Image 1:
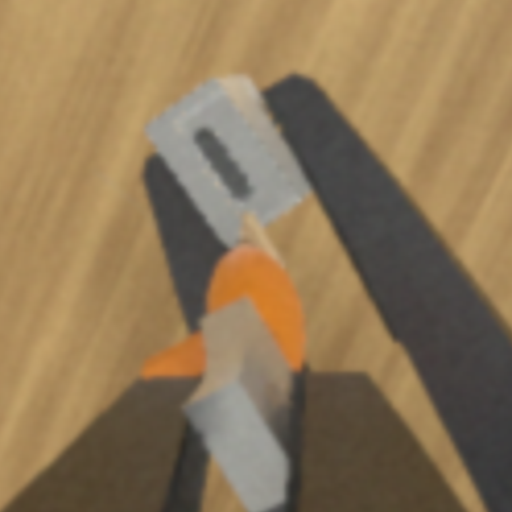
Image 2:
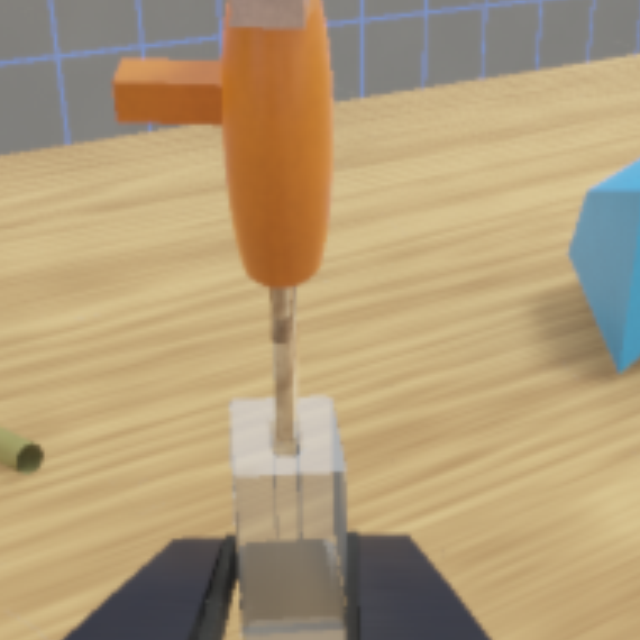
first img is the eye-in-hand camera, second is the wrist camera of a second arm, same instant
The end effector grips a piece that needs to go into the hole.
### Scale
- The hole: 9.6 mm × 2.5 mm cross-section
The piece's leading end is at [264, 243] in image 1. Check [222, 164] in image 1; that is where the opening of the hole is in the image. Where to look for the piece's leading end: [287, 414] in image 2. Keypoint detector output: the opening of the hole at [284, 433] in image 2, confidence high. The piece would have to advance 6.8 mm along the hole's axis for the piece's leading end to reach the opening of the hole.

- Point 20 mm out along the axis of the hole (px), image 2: [277, 233]
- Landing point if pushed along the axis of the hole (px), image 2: [290, 482]
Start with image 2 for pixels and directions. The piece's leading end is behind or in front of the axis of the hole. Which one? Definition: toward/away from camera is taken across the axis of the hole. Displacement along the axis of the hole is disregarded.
In front
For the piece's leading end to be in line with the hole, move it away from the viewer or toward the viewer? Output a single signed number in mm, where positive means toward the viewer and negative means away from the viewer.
-10.4
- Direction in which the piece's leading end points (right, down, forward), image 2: [-0.04, 0.74, 0.67]
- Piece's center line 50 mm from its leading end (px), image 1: [247, 417]
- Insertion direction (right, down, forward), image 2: [-0.02, 0.87, 0.50]
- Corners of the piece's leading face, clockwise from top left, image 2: [282, 387], [298, 388], [293, 442], [276, 441]
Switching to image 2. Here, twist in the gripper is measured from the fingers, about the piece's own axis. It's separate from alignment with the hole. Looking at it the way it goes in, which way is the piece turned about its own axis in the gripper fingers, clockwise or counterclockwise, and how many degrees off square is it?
27° counterclockwise
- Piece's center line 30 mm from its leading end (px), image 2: [276, 81]
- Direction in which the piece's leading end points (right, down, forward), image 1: [-0.05, -0.37, 0.93]
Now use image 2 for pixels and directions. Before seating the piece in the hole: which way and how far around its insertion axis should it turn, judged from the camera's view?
counterclockwise 7°
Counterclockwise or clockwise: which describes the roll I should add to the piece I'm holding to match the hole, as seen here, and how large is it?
Counterclockwise, 7°.
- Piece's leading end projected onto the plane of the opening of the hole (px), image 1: [272, 237]
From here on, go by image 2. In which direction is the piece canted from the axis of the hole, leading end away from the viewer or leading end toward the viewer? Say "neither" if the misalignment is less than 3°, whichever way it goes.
Away
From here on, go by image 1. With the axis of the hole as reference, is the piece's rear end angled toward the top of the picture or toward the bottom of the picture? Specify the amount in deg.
Down, 10°
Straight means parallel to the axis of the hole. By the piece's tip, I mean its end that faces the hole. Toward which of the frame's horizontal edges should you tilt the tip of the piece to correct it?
Toward the bottom edge
